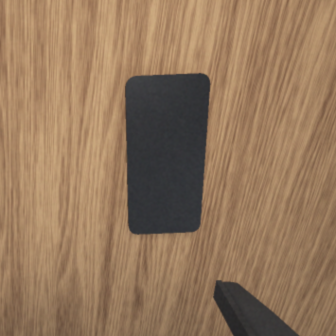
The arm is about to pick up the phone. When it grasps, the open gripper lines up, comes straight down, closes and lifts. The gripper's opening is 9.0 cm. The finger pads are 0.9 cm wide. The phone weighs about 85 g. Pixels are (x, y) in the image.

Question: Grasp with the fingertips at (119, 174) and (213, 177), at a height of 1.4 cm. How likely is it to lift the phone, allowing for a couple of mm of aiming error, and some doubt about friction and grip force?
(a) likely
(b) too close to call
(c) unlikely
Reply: c
